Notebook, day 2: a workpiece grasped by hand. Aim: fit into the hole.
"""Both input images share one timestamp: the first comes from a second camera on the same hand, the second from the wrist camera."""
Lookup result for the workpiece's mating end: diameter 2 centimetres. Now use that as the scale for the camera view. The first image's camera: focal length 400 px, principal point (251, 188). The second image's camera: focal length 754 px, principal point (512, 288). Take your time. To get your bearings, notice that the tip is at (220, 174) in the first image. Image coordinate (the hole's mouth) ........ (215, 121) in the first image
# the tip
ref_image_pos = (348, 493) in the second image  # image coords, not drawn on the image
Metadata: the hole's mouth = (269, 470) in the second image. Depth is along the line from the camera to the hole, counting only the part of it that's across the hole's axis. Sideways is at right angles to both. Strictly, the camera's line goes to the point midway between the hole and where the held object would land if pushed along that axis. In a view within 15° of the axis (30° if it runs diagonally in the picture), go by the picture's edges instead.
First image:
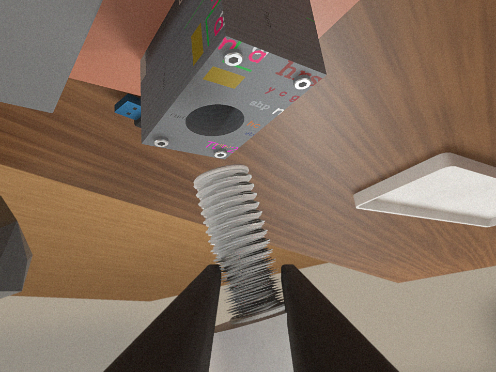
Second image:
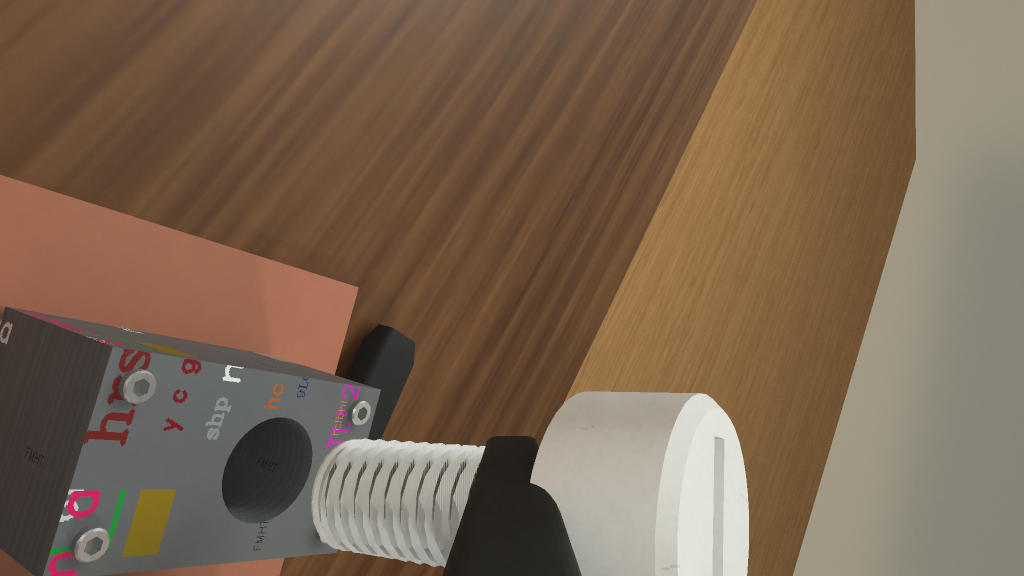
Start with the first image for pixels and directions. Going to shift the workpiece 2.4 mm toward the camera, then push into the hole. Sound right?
Not yet. Tilt the workpiece's tail end 10° left and 8° toward the camera, pivoting on its tip. Then make that move, and guide it straight in.
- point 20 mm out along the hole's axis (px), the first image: (220, 172)
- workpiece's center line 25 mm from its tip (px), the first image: (240, 245)
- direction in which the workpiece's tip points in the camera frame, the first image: [-0.27, -0.94, 0.22]
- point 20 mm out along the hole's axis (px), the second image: (340, 502)
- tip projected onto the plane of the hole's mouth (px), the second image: (279, 462)
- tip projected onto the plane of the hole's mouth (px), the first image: (216, 124)
